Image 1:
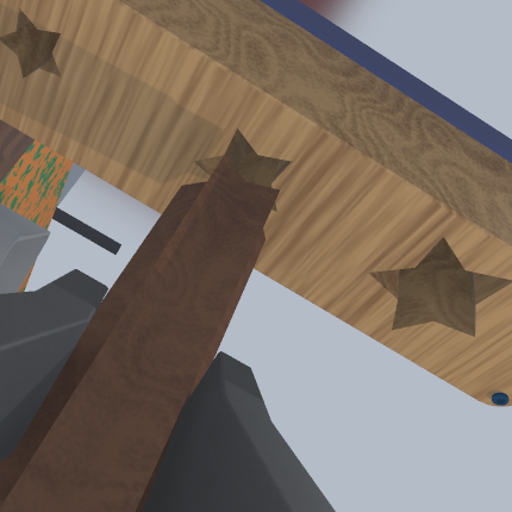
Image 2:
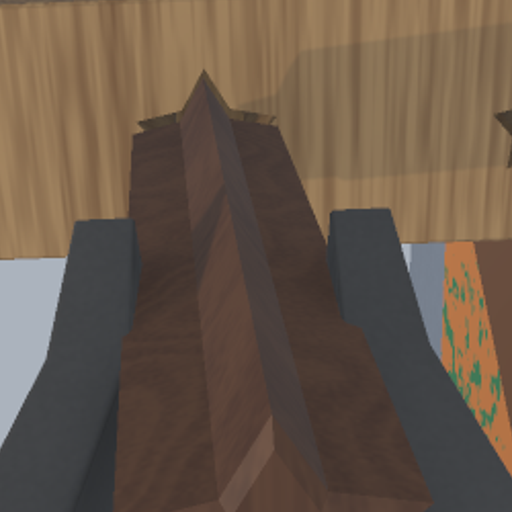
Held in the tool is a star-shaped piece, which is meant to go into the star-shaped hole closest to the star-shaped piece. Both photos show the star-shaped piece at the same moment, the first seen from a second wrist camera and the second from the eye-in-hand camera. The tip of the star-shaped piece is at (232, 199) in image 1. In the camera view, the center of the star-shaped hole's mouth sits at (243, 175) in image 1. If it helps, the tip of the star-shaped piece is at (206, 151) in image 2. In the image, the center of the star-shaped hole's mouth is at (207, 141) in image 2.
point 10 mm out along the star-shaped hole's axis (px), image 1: (233, 199)
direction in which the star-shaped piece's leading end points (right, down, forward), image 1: [0.33, -0.60, 0.73]
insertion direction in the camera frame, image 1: [0.27, -0.62, 0.73]
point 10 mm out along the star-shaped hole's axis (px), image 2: (207, 160)
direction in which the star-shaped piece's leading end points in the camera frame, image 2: [-0.07, -0.43, 0.90]
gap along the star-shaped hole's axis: 8.7 mm
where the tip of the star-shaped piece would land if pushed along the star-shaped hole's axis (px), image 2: (206, 135)
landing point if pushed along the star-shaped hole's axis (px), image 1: (241, 179)
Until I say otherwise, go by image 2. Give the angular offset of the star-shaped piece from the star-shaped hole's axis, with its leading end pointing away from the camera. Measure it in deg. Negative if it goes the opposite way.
1
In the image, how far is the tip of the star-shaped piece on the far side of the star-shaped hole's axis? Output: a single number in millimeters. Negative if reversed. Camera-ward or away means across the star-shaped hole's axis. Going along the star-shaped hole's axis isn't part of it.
-1.1
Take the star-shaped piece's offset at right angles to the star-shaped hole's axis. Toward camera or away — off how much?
1.1 mm toward the camera.
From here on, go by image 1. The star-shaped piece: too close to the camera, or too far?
Too far
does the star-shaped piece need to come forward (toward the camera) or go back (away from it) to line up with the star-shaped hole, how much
forward, 1.1 mm
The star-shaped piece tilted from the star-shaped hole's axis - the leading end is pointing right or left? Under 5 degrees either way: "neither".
neither
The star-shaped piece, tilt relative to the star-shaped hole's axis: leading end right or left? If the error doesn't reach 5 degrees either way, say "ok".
ok
